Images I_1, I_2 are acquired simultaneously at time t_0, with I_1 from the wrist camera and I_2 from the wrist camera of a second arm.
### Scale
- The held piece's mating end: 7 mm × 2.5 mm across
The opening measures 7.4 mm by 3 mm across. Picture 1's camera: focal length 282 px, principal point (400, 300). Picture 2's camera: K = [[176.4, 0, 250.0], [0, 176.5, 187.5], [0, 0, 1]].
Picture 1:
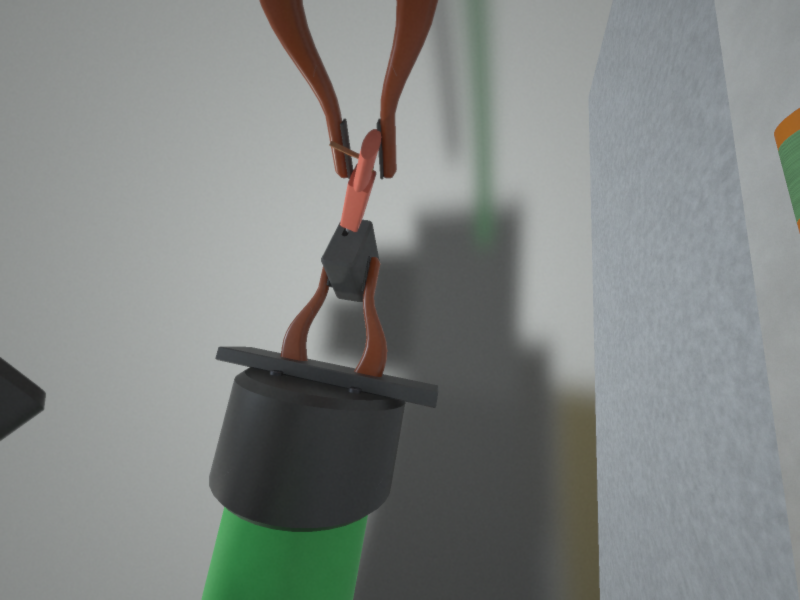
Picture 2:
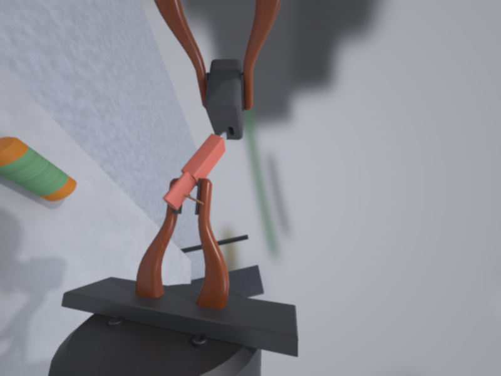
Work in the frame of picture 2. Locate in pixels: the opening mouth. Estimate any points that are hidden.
(230, 131)
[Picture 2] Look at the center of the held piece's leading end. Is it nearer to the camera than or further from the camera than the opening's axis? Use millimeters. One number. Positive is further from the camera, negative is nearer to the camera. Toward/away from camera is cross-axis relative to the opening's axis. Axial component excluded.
-0.6
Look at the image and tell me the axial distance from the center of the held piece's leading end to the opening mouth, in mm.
3.1 mm
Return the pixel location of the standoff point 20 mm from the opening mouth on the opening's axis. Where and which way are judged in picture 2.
(227, 164)
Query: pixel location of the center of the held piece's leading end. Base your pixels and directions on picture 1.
(350, 227)
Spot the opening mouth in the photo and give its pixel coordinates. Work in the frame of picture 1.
(346, 230)
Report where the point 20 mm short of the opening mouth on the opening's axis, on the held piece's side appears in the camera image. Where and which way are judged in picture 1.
(335, 190)
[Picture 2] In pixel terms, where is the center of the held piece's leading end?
(224, 134)
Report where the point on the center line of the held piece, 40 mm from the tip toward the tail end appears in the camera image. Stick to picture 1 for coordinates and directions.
(368, 156)
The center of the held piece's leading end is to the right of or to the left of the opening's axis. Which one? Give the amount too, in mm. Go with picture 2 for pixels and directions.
left, 3.0 mm
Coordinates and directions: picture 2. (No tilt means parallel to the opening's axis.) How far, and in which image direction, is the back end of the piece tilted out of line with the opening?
25.5° to the left
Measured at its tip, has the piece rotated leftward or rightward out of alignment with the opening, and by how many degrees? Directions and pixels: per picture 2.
Rightward, 25.5°
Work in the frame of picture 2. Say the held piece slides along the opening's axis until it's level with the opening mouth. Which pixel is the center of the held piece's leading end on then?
(225, 129)
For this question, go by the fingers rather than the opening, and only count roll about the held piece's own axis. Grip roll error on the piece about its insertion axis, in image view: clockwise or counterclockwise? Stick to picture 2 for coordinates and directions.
clockwise
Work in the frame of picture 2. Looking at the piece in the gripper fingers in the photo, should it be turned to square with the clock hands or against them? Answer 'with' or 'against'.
against
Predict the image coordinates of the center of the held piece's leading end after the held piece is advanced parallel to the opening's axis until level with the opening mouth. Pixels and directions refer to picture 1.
(351, 233)
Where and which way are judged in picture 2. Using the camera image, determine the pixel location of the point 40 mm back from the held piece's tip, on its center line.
(177, 195)
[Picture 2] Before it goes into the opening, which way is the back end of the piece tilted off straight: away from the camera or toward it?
The back end is tilted 5.3° toward the camera.
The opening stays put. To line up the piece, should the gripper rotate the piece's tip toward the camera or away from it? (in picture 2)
Rotate the tip 5.3° toward the camera.
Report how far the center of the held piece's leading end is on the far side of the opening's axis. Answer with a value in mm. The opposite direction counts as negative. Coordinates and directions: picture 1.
-2.4
